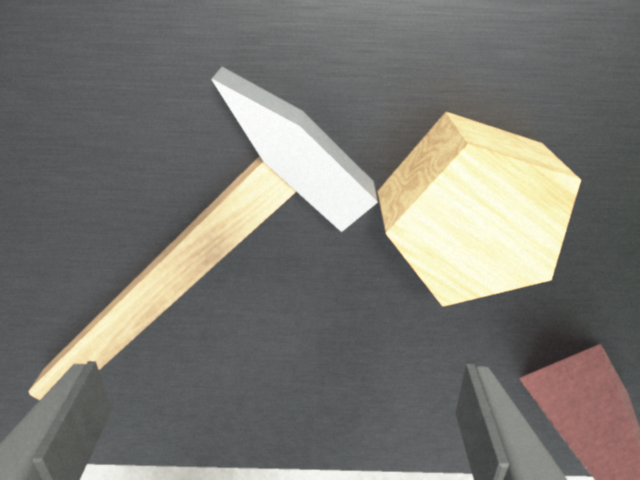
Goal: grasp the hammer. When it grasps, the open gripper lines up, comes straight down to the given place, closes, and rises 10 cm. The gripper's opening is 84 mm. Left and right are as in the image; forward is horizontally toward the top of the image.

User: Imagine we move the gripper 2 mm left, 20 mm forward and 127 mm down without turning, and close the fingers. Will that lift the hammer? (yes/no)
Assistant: yes
